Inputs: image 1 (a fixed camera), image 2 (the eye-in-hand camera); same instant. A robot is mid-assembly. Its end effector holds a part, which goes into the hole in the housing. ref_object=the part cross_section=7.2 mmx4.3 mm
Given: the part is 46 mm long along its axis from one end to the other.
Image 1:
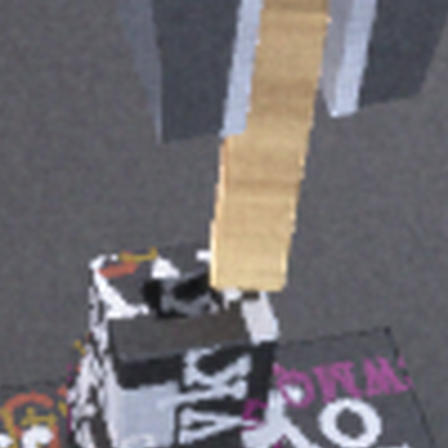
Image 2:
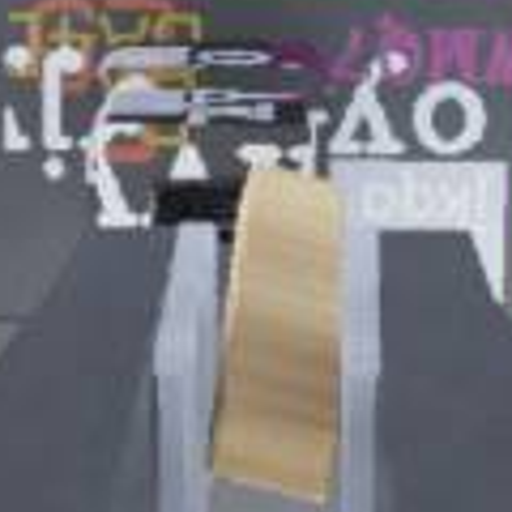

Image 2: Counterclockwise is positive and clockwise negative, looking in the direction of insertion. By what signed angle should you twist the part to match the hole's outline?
+15°
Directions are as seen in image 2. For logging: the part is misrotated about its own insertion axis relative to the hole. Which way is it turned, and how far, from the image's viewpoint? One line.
clockwise 15 degrees
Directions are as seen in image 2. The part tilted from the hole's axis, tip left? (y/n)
no
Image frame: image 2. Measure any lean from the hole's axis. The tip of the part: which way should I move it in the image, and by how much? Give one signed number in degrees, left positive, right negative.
2°
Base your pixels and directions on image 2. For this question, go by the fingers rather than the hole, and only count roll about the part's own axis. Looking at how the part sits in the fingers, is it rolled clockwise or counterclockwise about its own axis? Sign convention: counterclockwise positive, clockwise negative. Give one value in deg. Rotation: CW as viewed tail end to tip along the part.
-15
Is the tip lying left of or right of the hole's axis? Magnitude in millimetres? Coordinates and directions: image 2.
right, 6.7 mm
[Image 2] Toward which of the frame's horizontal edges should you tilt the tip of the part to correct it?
Toward the bottom edge
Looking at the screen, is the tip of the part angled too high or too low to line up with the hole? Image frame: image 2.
Too high
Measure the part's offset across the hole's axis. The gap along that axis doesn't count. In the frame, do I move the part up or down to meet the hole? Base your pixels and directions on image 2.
down
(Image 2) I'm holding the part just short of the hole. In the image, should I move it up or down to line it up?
down
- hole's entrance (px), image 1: (184, 295)
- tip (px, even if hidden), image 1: (245, 273)
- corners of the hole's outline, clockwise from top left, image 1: (137, 281), (217, 268), (231, 310), (150, 322)
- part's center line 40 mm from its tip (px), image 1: (280, 35)
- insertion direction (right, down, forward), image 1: [0.06, 0.70, 0.71]
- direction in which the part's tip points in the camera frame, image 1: [0.07, 0.61, 0.79]
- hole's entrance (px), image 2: (204, 210)
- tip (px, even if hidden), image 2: (292, 196)
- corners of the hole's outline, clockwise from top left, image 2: (150, 175), (258, 177), (257, 245), (149, 243)
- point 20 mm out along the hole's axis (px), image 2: (196, 274)
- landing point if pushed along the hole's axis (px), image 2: (291, 195)
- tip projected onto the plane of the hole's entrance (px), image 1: (245, 275)
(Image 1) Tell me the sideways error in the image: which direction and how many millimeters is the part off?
Right, 5.8 mm
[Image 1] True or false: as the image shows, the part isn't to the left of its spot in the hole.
True
